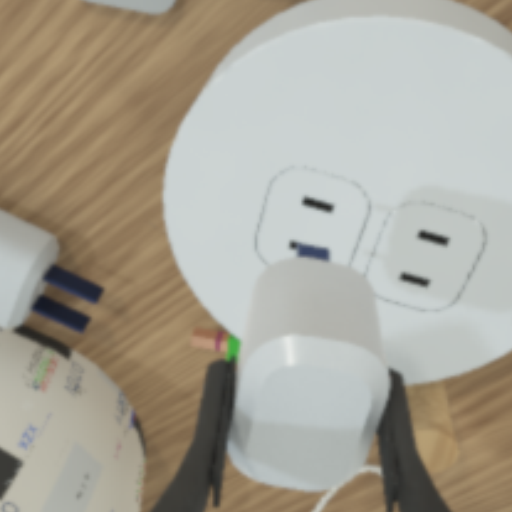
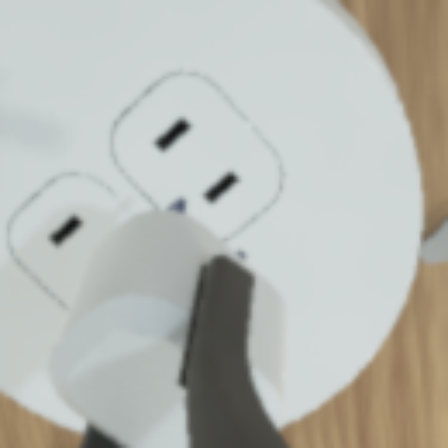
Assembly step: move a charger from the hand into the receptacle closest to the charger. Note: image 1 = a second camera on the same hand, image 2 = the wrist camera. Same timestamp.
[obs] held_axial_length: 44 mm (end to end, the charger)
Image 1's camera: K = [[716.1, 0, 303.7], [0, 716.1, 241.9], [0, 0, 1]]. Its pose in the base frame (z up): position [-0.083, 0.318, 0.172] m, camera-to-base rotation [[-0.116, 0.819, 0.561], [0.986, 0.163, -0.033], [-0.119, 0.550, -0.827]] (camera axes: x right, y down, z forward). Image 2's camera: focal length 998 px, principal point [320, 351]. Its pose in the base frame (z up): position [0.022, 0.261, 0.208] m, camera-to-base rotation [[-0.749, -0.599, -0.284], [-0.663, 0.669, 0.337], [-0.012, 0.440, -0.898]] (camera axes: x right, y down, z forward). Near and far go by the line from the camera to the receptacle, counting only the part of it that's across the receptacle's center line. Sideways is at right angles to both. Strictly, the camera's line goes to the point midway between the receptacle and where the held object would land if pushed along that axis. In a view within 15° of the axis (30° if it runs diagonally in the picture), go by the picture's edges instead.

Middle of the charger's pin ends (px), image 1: [305, 275]
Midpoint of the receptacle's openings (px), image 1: [310, 227]
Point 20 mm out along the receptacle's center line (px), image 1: [300, 277]
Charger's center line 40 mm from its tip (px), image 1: [306, 412]
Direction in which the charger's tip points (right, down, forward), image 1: [0.00, -0.47, 0.88]
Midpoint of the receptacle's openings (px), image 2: [197, 161]
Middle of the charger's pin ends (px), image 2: [200, 236]
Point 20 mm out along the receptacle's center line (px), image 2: [182, 194]
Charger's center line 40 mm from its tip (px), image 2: [169, 388]
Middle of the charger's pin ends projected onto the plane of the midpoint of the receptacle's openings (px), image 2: [218, 187]
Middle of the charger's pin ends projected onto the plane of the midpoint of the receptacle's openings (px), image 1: [319, 206]
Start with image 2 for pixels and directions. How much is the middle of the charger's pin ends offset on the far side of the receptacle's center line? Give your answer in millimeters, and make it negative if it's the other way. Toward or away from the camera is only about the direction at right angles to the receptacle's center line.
3.0
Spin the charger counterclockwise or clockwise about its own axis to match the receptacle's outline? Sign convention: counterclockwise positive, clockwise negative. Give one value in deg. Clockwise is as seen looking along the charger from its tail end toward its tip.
-3
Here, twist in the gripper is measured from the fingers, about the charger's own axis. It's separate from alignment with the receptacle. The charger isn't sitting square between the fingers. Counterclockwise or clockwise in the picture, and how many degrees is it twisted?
Clockwise, 8°
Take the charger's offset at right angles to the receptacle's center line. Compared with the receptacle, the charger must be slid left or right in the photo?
Left
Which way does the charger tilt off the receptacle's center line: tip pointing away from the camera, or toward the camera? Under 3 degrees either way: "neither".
Toward
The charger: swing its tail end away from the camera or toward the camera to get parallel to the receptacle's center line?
Toward
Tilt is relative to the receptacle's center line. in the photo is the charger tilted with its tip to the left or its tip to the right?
left
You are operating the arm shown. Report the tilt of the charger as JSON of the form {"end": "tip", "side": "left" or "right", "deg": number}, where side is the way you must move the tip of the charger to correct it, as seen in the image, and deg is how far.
{"end": "tip", "side": "right", "deg": 4}
